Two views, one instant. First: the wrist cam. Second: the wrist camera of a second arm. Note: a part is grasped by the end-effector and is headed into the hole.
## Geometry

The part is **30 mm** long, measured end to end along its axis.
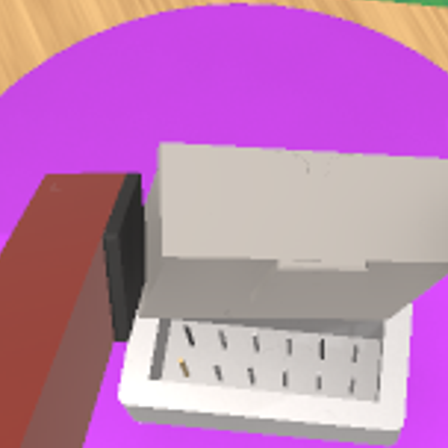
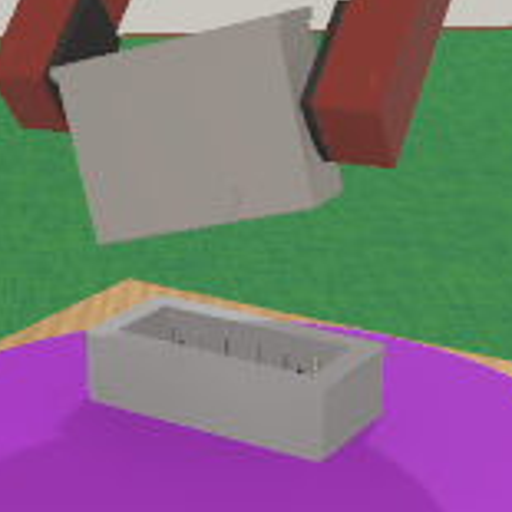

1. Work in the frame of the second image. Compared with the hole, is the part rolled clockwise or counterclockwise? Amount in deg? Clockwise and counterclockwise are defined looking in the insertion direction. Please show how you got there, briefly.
Across its bottom, its midline runs from (117, 236) to (329, 199)
Matched to the hole, that would run from (127, 232) to (320, 204)
So it's rolled about 11° counterclockwise
Final answer: 11 deg counterclockwise

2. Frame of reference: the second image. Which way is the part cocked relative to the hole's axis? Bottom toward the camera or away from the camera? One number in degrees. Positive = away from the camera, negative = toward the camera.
-9

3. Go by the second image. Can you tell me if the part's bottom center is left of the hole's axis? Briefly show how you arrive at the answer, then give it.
Bottom at (219, 219), hole at (233, 338)
Gap along the axis ≈ 23.0 mm
Pushed straight in, it lands at (218, 347)
Its miss has a component of 14.4 px left
Scale that way ≈ 5.74 px/mm
Offset = 14.4 / 5.74 = 2.5 mm
Final answer: Yes

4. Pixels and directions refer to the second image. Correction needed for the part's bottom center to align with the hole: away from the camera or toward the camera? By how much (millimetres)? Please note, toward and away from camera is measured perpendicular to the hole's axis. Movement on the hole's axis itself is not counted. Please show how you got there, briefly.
The second image: bottom at (219, 219), hole at (233, 338)
The first image: bottom at (266, 273), hole at (269, 349)
Let g be the gap along the axis, d the offset away from the second image's camera, and s the offset to the right in the second image
s ≈ -2.5 mm
In the second image it looks 19.7 mm out along the axis: 0.93 g + 0.37 d = 19.7
In the first image it looks 11.5 mm out along the axis: 0.29 g - 0.91 d - 0.29 s = 11.5
Solving: g = 23.0 mm, d = -4.5 mm
Final answer: 4.5 mm away

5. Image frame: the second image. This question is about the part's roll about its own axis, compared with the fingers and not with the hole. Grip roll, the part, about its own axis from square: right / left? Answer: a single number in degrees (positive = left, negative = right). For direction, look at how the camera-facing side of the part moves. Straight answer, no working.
-3

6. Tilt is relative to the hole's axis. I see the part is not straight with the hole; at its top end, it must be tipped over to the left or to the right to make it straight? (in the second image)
It must be tipped to the right.

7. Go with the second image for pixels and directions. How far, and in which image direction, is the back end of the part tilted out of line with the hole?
13° to the left

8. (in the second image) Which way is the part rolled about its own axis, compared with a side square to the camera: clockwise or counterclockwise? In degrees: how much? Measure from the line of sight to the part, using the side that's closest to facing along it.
24 deg clockwise

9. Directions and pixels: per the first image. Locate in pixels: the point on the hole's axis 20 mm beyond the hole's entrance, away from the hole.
(264, 312)

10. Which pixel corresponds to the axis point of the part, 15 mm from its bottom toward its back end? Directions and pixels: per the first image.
(291, 242)

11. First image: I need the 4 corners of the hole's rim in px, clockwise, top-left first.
(163, 298), (385, 319), (378, 402), (148, 379)

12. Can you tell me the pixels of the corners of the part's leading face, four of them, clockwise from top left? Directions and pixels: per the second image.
(98, 246), (135, 228), (342, 191), (314, 208)

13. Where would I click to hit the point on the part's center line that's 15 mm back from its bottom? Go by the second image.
(199, 129)

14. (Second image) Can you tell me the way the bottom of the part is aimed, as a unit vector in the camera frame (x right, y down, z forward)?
[0.23, 0.94, 0.26]

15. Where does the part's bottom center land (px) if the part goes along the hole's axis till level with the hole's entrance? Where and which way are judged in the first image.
(271, 320)

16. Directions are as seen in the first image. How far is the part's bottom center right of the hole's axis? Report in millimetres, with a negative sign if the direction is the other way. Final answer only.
1.0
